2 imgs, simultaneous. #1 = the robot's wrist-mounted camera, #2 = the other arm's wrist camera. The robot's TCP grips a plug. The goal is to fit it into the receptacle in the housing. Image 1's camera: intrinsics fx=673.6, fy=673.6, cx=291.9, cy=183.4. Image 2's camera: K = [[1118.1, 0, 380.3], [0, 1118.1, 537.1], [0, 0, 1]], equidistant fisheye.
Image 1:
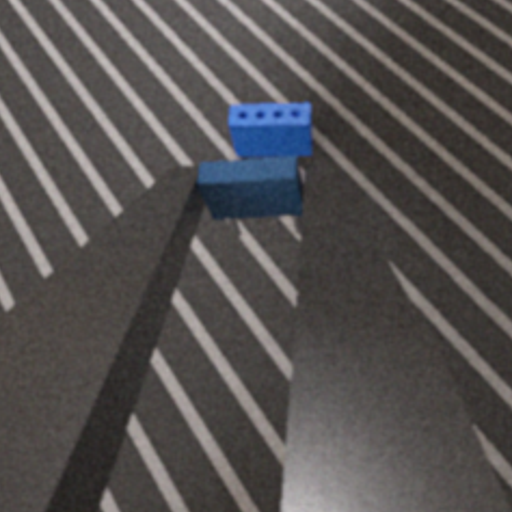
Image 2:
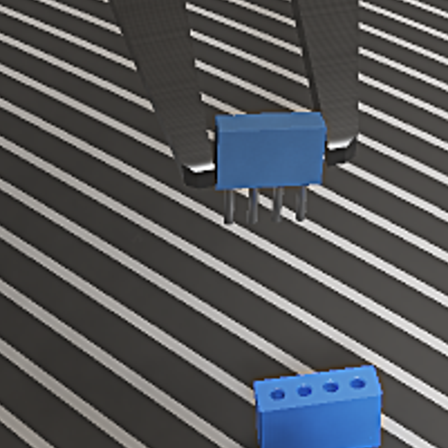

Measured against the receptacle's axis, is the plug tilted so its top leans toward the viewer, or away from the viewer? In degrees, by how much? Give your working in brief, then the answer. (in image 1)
If it were straight, the plug would be seen about 33° from end-on
It's seen about 34° from end-on
Its top leans 34 - 33 = 1° away from the viewer, so its leading end points toward the viewer
=> Away, 1 degree
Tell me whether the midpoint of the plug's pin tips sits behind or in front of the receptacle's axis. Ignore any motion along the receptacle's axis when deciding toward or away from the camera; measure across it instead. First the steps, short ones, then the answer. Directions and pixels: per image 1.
Image 1: leading end at (268, 232), receptacle at (269, 114)
Image 2: leading end at (264, 220), receptacle at (317, 388)
Let g be the gap along the axis, d the offset away from image 1's camera, and s the offset to the right in image 1
s ≈ -5.7 mm
In image 1 it looks -28.0 mm out along the axis: 0.68 g + 0.74 d + 0.02 s = -28.0
In image 2 it looks 35.7 mm out along the axis: 0.69 g - 0.67 d - 0.27 s = 35.7
Solving: g = 6.8 mm, d = -44.0 mm
=> In front
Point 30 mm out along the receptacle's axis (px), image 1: (256, 34)
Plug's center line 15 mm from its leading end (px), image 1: (255, 196)
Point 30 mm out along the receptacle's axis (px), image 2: (316, 265)
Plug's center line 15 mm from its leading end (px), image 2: (267, 162)
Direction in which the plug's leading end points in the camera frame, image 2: [-0.12, 0.60, 0.79]
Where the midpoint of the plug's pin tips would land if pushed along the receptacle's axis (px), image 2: (265, 245)
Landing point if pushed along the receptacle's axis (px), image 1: (271, 246)
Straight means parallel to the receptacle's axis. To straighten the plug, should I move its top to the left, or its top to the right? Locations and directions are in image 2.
Top to the left
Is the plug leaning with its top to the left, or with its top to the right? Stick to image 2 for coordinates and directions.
Top to the right
